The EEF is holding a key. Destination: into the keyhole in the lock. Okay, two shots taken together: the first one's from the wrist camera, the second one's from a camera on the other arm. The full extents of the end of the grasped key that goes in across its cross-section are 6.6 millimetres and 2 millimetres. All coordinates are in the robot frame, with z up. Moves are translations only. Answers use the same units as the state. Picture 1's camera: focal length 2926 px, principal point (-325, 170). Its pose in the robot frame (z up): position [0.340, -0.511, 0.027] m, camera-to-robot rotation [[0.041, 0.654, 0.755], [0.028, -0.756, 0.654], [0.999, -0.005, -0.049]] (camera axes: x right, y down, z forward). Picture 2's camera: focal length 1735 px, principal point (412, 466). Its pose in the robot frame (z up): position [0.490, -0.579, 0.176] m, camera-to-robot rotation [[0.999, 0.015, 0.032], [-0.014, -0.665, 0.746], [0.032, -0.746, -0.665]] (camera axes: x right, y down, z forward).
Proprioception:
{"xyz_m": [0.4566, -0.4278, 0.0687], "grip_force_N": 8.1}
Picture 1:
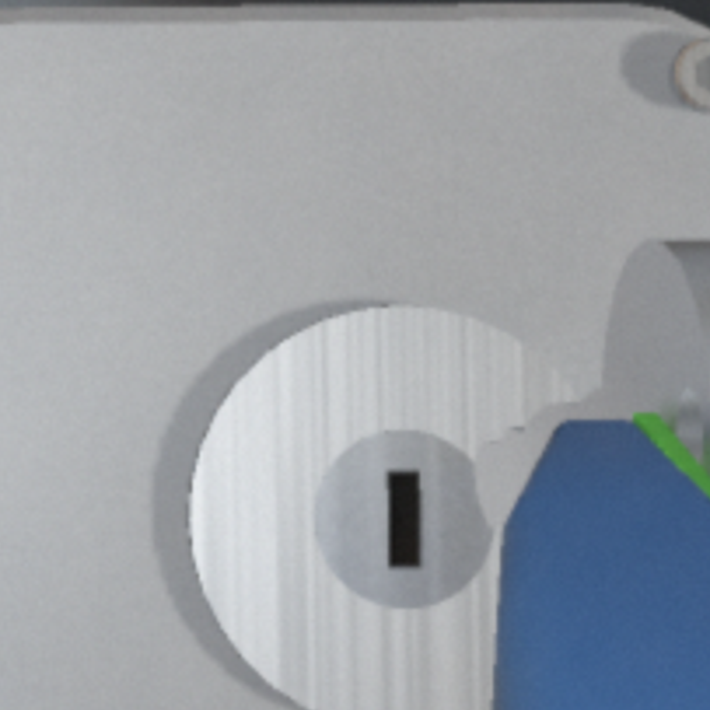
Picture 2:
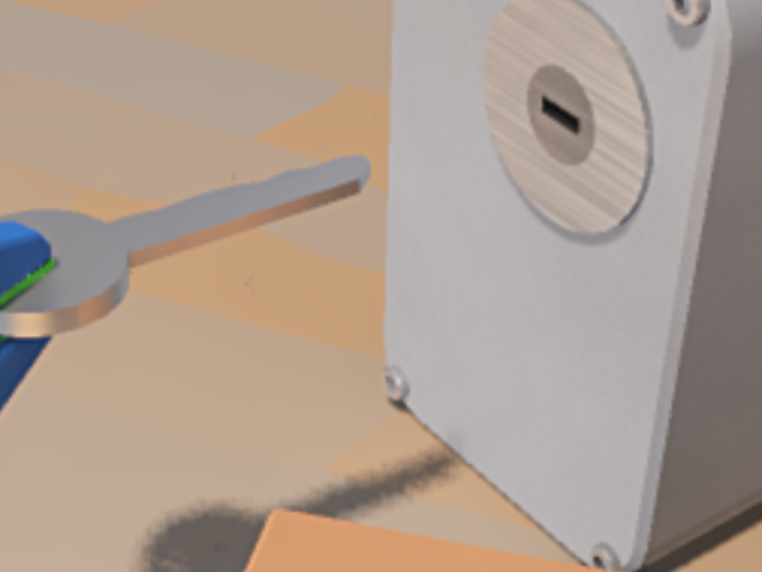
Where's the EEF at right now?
[0.4566, -0.4278, 0.0687]
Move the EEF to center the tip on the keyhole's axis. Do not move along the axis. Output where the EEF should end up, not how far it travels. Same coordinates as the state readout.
[0.4590, -0.4310, 0.0685]
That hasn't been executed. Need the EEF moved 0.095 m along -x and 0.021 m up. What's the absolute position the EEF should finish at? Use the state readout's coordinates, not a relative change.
[0.3616, -0.4278, 0.0897]
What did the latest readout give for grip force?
8.1 N
